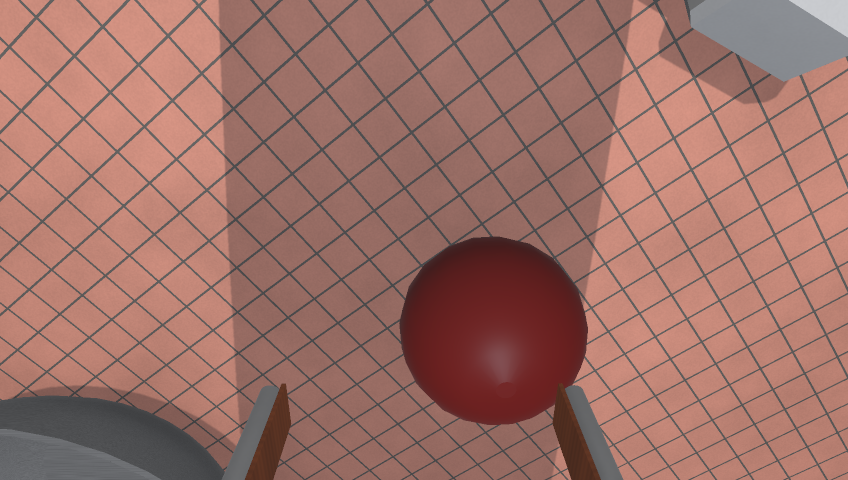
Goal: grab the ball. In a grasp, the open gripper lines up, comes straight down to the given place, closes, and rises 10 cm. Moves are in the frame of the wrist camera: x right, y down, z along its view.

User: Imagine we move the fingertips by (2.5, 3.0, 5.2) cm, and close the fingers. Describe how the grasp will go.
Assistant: The fingers miss it, and close on air.
